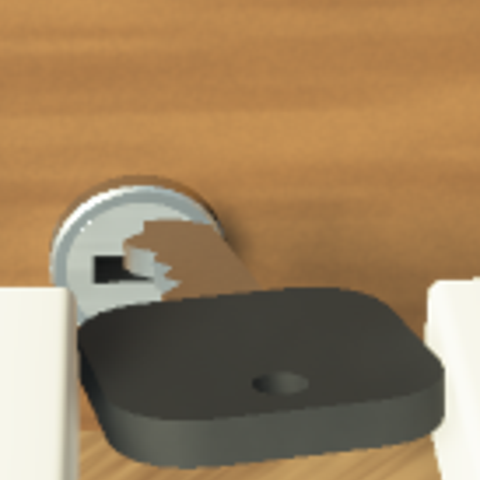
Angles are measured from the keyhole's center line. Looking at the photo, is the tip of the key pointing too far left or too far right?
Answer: It's pointing too far left.

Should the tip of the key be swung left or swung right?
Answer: It should be swung right.

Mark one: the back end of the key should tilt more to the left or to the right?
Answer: left

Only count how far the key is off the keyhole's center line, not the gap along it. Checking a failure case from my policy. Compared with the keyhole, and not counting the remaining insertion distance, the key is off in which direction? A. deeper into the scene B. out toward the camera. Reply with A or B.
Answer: B

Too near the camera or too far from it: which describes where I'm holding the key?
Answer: Too near the camera.

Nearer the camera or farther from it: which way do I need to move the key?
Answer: Farther from it.

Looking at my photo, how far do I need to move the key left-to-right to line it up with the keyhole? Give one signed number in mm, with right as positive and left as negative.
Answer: -2.4 mm

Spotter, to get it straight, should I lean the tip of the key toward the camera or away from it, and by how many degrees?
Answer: Toward the camera, 9°

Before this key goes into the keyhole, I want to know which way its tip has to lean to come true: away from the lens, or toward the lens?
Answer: Toward the lens
